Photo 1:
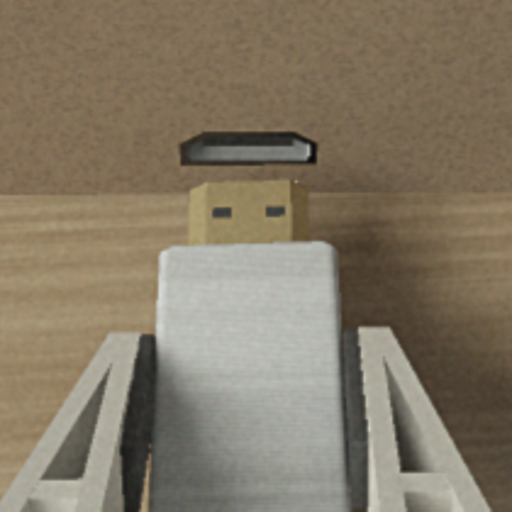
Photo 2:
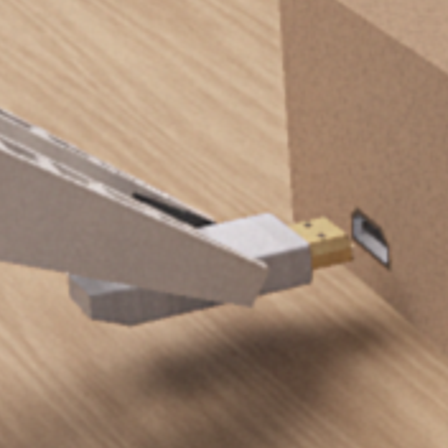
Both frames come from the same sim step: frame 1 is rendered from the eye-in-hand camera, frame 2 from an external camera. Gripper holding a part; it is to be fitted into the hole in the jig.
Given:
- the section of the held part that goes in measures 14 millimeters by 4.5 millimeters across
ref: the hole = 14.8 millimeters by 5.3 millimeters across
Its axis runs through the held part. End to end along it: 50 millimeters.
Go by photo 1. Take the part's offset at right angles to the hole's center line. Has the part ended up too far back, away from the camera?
No
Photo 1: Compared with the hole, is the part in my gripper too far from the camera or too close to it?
It's too close to the camera.
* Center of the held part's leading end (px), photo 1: x=249, y=189
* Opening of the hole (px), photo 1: x=248, y=148
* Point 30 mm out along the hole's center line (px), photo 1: x=247, y=389
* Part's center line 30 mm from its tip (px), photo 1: x=250, y=447
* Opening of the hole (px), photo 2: x=370, y=236
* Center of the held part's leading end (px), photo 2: x=337, y=237
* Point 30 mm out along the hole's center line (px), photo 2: x=217, y=270
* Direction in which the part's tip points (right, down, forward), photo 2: [0.92, -0.15, 0.37]
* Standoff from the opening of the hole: 7 mm
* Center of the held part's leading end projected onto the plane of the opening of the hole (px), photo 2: x=369, y=229
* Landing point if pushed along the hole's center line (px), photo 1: x=249, y=142
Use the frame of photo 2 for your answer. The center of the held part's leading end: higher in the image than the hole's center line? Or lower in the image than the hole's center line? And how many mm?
Higher, 1 mm
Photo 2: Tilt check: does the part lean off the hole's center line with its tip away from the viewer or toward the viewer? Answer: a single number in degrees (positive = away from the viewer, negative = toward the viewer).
0
